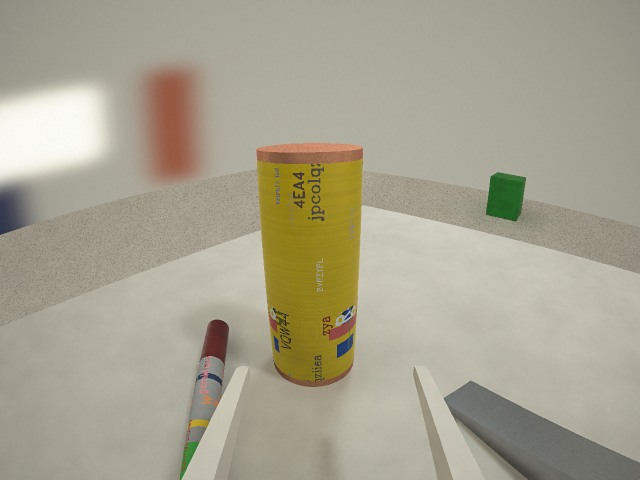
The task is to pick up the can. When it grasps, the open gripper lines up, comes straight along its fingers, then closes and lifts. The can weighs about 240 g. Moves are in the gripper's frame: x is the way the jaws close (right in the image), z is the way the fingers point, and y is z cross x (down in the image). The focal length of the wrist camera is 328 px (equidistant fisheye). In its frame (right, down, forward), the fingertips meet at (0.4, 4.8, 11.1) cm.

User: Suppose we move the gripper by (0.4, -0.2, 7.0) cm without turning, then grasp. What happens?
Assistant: A finger hits the can on the way in.

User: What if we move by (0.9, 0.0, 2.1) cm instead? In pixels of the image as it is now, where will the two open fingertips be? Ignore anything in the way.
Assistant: (280, 336) and (423, 334)

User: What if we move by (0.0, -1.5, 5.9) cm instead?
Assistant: (270, 265) and (391, 265)

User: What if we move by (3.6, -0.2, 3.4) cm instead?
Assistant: (344, 315) and (470, 310)

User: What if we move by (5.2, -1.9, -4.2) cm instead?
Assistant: (426, 434) and (605, 392)
